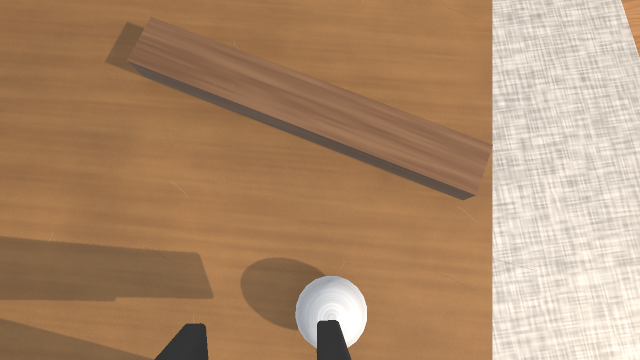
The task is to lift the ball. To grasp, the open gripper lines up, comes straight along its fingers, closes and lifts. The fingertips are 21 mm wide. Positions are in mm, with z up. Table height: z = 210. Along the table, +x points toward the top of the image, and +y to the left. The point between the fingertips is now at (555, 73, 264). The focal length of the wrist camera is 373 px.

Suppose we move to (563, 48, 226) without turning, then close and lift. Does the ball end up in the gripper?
Yes.
